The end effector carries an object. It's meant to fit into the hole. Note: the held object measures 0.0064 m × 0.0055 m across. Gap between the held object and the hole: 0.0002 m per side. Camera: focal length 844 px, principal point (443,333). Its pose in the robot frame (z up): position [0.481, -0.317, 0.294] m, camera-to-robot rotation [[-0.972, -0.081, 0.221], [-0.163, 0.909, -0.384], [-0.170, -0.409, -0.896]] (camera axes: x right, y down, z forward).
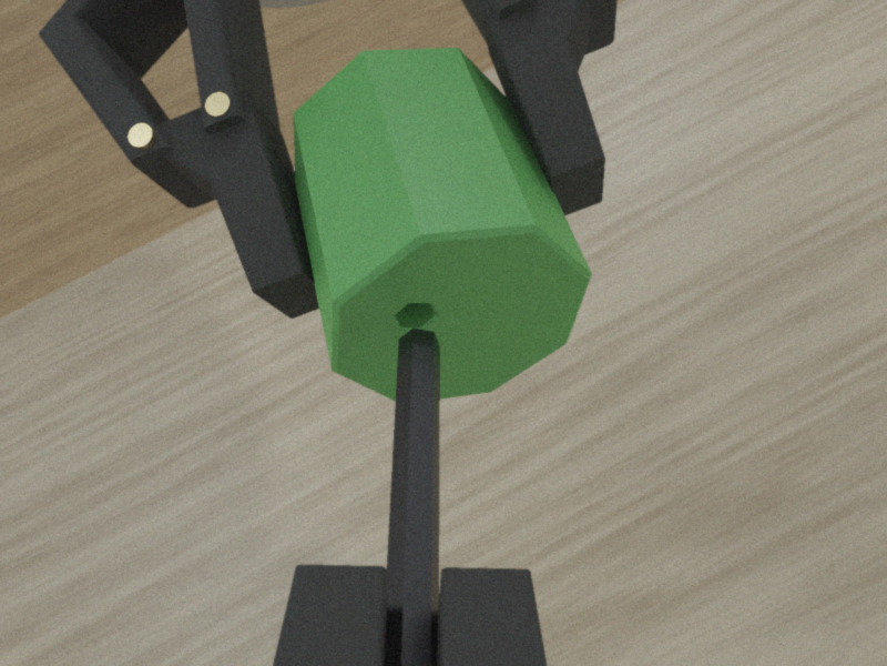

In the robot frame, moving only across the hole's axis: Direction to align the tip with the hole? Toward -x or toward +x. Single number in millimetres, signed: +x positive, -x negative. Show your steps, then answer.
Move to the right ≈ 0.4 mm, along [-0.91, -0.42, -0.08]
Move away from the viewer ≈ 1.7 mm, along [-0.01, 0.20, -0.98]
x: 0.4 × -0.91 + 1.7 × -0.01 = -0.4 mm
So: -0.4

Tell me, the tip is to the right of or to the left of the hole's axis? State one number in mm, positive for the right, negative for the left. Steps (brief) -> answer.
Tip at (419,340), hole at (415,317)
Gap along the axis ≈ 5.8 mm
Pushed straight in, it lands at (411,311)
Its miss has a component of 2.6 px to the left
Scale that way ≈ 6.43 px/mm
Offset = 2.6 / 6.43 = 0.4 mm
So: -0.4

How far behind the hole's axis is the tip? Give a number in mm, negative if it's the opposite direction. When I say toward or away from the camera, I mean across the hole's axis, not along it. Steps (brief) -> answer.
Tip at (419,340), hole at (415,317)
Gap along the axis ≈ 5.8 mm
Pushed straight in, it lands at (411,311)
Its miss has a component of 6.9 px toward the viewer
Scale that way ≈ 4.01 px/mm
Offset = 6.9 / 4.01 = 1.7 mm
So: -1.7

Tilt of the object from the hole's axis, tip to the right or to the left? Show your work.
Tip at (419,340)
30 mm back along its center line: (414,511)
If it were straight, that would be at (470,519)
The difference has a component of 50.3 px to the left
At about 7.86 px/mm, that's 50.3 / 7.86 = 6.4 mm
Its back end leans asin(6.4 / 30) = 12° that way, so its tip points to the right
So: Right

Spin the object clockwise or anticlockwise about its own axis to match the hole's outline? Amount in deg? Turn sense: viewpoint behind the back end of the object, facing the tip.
1 degree anticlockwise

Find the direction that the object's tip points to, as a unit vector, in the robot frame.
[0.21, -0.91, -0.35]

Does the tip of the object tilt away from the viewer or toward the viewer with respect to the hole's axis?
Away

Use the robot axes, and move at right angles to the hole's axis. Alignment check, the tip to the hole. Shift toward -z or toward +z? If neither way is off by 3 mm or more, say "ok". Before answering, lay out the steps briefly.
Move to the right ≈ 0.4 mm, along [-0.91, -0.42, -0.08]
Move away from the viewer ≈ 1.7 mm, along [-0.01, 0.20, -0.98]
z: 0.4 × -0.08 + 1.7 × -0.98 = -1.7 mm
So: ok

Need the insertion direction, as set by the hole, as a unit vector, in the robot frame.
[0.42, -0.89, -0.18]
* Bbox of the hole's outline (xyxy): [395, 304, 435, 329]
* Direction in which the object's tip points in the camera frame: [0.00, -0.71, 0.71]
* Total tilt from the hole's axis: 15 degrees
